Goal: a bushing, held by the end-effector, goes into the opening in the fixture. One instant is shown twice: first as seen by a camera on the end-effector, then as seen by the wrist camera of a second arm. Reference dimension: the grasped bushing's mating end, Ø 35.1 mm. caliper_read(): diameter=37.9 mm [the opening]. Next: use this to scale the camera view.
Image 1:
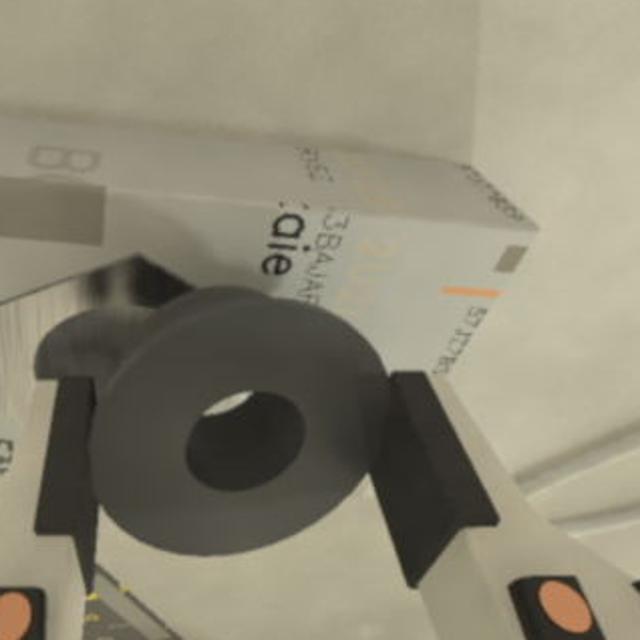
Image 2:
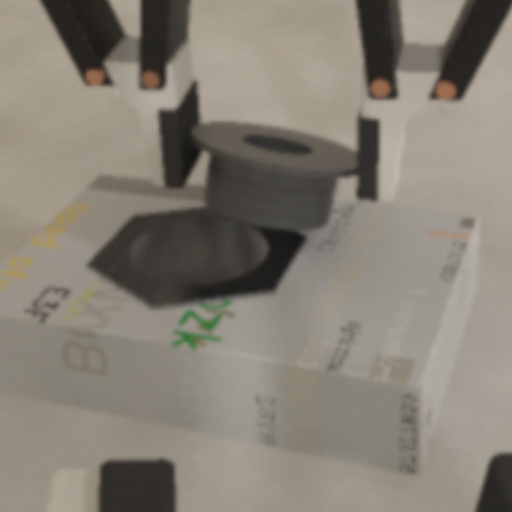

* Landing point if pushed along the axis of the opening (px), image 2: (266, 236)
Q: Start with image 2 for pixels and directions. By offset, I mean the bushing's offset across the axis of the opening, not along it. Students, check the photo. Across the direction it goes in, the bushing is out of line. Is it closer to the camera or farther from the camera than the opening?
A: Farther
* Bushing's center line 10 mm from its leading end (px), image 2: (272, 173)
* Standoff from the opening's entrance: 8.7 mm
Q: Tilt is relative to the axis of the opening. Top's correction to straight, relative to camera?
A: 10° toward the camera.
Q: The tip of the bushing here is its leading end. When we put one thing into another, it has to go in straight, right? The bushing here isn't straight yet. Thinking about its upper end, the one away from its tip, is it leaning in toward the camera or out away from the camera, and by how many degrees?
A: Out away from the camera, 10 degrees.
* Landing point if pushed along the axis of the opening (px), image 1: (209, 337)
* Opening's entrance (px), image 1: (125, 374)
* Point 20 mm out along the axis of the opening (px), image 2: (193, 183)
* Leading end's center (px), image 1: (213, 372)
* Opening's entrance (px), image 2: (197, 250)
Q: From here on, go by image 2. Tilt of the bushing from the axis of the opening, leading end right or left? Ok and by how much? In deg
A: 13° left
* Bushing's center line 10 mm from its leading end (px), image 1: (230, 408)
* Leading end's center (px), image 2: (265, 208)
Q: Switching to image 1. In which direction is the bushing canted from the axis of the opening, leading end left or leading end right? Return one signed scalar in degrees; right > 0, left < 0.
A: -10
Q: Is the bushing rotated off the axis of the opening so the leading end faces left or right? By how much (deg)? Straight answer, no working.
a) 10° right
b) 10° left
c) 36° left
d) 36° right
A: b
